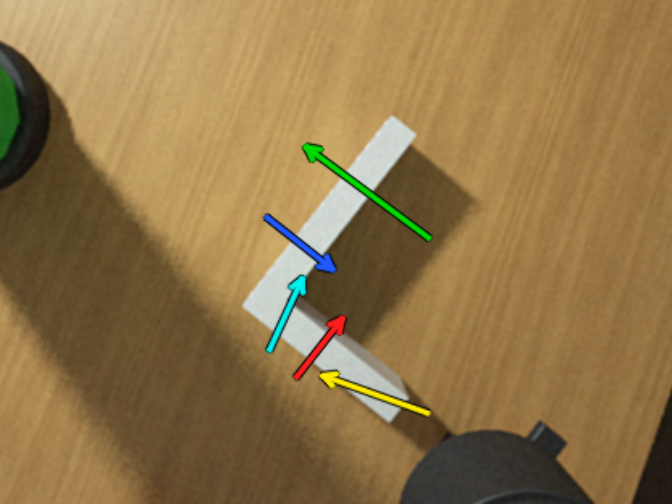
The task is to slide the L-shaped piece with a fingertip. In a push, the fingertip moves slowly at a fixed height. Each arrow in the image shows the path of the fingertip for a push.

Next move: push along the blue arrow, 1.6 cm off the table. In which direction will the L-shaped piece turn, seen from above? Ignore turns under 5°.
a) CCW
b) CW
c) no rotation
c
